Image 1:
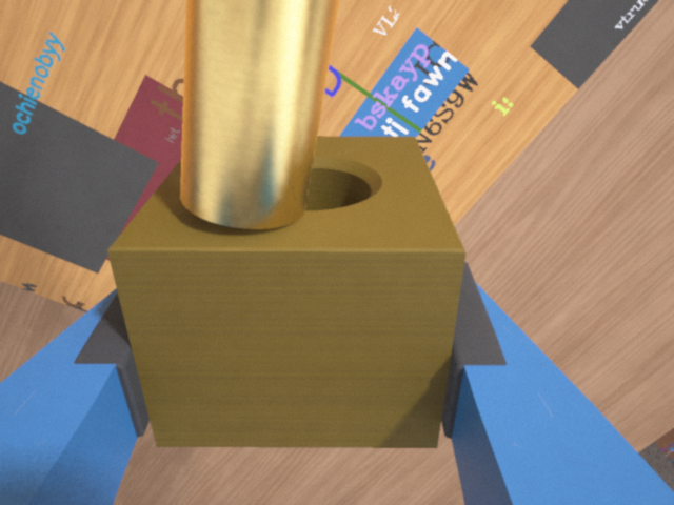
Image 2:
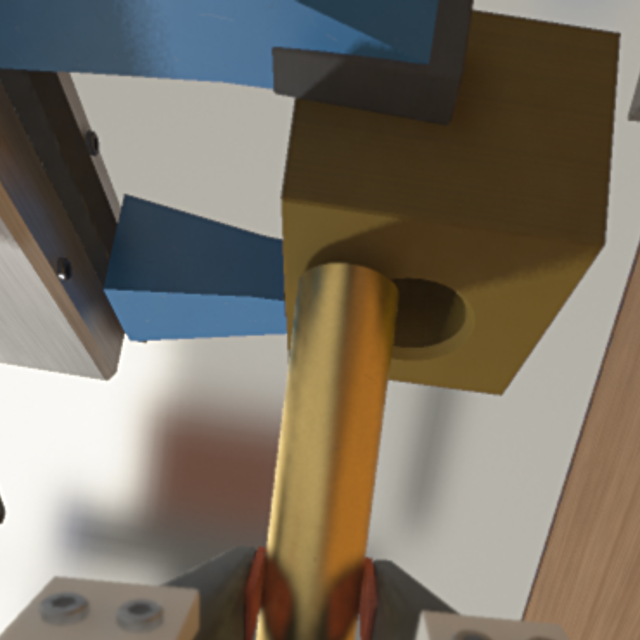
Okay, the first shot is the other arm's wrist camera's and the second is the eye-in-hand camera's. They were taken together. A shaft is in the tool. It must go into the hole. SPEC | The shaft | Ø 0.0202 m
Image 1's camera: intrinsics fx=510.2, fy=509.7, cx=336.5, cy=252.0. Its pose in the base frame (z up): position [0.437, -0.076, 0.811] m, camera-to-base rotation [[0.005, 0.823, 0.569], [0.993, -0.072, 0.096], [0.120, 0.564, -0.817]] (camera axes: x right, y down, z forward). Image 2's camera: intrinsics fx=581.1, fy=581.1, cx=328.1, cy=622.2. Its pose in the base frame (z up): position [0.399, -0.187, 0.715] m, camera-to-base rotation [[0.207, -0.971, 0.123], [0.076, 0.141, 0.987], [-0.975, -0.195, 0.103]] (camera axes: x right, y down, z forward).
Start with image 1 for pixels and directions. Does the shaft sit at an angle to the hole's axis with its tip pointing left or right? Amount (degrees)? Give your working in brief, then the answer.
Tip at (244, 199)
20 mm back along its center line: (256, 74)
If it were straight, that would be at (232, 72)
The difference has a component of 24.1 px right
At about 6.98 px/mm, that's 24.1 / 6.98 = 3.5 mm
Its back end leans asin(3.5 / 20) = 10° that way, so its tip points left
=> left, 10°

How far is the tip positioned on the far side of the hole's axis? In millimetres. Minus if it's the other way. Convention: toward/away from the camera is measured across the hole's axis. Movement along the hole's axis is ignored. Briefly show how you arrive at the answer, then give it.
Image 1: tip at (244, 199), hole at (308, 180)
Image 2: tip at (348, 292), hole at (409, 323)
Let g be the gap along the axis, d the offset away from image 1's camera, and s the offset to the right in image 1
s ≈ -11.4 mm
In image 1 it looks -3.0 mm out along the axis: 0.93 g + 0.36 d + 0.02 s = -3.0
In image 2 it looks -12.6 mm across the axis (right is positive): 1.0 d + 0.01 s = -12.6
Solving: g = 1.9 mm, d = -12.5 mm
=> -12.5
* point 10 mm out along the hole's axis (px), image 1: (307, 127)
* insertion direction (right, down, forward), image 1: [0.00, 0.87, 0.49]
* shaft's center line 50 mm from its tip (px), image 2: (317, 544)
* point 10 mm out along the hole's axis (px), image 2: (404, 367)
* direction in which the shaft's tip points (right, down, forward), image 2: [0.12, -0.99, -0.06]
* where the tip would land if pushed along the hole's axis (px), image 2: (349, 283)
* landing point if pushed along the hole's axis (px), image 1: (245, 210)

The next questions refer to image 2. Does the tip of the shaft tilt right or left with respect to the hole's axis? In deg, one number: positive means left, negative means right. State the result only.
0
